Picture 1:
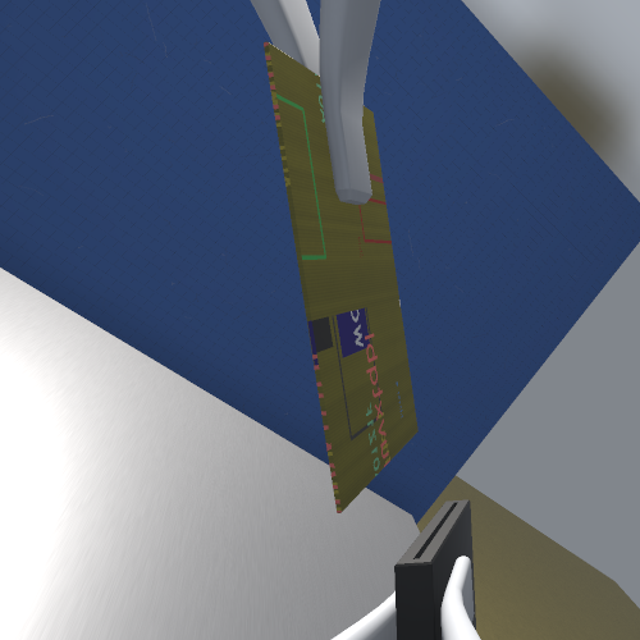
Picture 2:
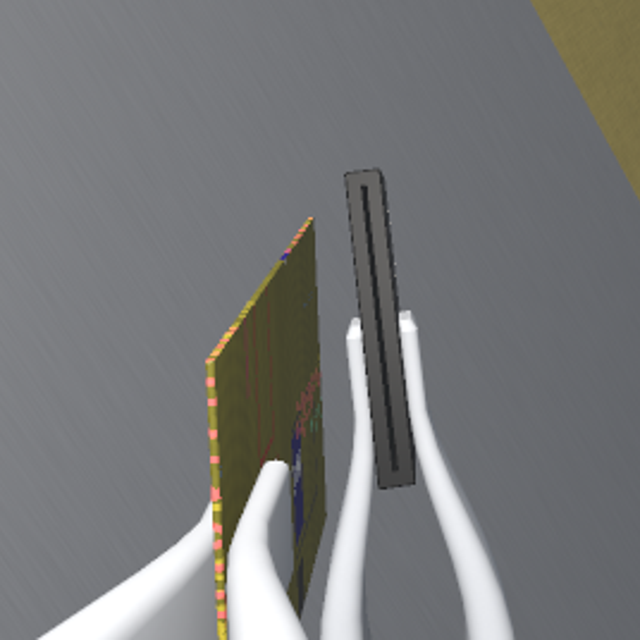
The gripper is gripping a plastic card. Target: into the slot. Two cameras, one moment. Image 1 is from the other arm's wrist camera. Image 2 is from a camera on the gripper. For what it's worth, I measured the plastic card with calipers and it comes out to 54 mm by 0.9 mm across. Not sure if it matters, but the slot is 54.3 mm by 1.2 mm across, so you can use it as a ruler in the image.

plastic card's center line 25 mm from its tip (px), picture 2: (299, 415)
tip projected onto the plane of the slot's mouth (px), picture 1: (387, 533)
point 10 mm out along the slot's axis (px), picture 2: (377, 329)
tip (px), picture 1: (385, 465)
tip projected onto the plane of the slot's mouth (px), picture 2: (324, 358)
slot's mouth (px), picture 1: (439, 525)
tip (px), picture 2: (318, 366)

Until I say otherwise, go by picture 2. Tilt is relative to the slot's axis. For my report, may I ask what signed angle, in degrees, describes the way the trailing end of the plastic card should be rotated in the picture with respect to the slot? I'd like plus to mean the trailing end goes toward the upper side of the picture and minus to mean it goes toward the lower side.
+11°

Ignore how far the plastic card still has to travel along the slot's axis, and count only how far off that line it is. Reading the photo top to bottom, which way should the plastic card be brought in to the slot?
Toward the top

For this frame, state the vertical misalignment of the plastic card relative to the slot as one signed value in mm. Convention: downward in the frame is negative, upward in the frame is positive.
-6 mm
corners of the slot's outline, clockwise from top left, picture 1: (453, 503), (457, 502), (420, 557), (414, 557)
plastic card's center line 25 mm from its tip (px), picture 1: (369, 359)
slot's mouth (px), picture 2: (379, 325)

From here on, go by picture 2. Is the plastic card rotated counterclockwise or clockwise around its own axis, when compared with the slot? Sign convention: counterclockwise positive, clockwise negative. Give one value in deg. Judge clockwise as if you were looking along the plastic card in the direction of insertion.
-5

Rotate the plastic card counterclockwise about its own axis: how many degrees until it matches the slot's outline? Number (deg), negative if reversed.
5

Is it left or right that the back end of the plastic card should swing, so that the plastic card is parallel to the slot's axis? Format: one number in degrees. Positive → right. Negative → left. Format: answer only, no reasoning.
2

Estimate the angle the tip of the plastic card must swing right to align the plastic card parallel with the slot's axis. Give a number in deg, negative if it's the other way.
-2

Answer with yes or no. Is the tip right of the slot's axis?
no

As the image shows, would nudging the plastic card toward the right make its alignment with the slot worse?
No

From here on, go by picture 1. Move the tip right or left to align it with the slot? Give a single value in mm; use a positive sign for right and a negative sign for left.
12

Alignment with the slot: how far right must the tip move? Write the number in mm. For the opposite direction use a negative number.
12

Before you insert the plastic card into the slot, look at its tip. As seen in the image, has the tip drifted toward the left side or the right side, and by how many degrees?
The right side, 6 degrees

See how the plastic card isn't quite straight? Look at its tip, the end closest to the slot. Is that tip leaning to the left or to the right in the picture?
Right
